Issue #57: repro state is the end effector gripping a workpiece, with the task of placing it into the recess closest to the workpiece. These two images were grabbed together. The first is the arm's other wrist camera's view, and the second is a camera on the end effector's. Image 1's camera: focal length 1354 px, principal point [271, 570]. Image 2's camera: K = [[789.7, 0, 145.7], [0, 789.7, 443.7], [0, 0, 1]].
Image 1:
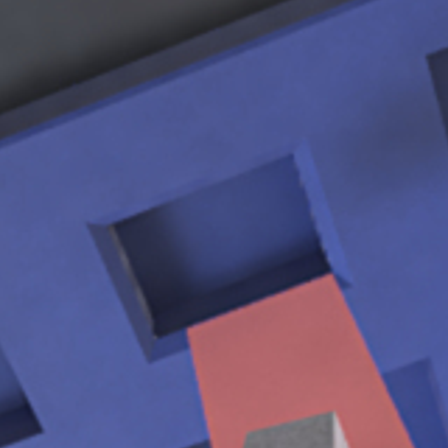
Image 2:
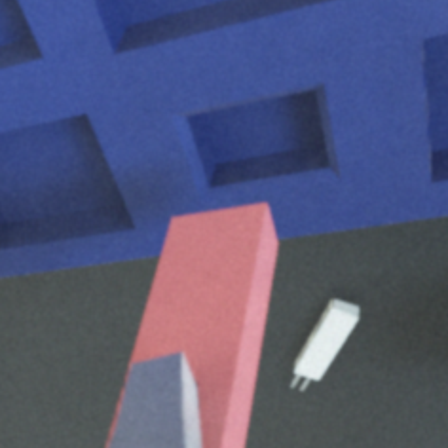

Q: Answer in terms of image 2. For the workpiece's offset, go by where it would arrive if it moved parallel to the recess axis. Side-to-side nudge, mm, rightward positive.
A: 2.3 mm
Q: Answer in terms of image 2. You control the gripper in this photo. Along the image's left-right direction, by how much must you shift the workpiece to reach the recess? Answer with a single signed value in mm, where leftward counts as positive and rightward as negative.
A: -2.3 mm
